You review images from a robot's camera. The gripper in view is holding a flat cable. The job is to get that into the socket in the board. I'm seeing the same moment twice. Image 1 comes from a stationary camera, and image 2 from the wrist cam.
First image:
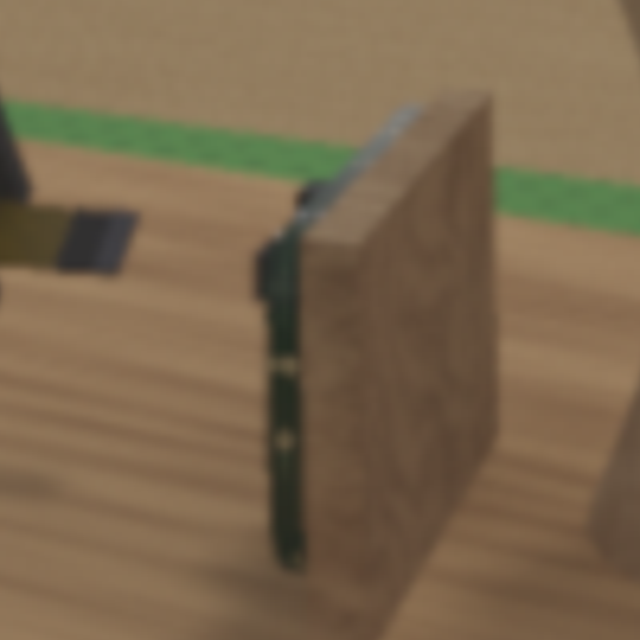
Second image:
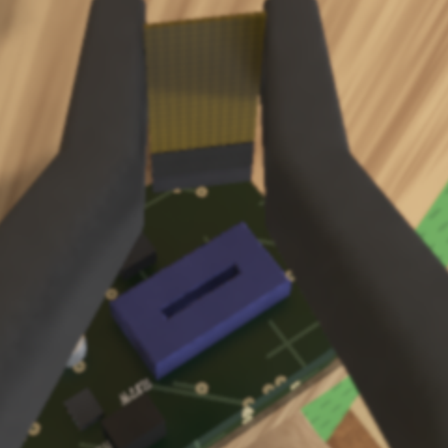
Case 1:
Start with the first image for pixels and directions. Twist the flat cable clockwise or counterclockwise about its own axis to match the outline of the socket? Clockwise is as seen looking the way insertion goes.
counterclockwise
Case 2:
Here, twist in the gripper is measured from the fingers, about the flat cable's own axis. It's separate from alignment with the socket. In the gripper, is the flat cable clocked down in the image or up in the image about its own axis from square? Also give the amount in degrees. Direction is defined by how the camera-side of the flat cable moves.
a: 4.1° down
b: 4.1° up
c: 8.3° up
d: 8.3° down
c
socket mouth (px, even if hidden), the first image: (347, 254)
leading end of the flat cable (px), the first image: (129, 243)
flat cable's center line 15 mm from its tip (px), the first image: (33, 236)
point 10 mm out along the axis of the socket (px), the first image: (281, 251)
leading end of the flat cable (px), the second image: (202, 183)
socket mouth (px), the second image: (200, 290)
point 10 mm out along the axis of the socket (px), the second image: (201, 261)
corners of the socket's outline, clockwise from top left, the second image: (160, 309), (234, 263), (240, 272), (166, 318)
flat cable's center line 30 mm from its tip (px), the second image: (204, 53)
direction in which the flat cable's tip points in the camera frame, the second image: [-0.01, 0.56, 0.83]
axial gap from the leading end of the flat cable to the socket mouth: 33.2 mm
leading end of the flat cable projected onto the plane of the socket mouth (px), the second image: (201, 290)
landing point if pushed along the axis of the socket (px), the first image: (347, 254)
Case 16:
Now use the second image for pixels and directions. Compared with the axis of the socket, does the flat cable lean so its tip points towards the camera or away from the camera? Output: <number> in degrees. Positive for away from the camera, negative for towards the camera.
1.5
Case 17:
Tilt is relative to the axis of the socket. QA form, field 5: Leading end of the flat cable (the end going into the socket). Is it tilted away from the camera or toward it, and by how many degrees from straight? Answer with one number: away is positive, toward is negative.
1.5°
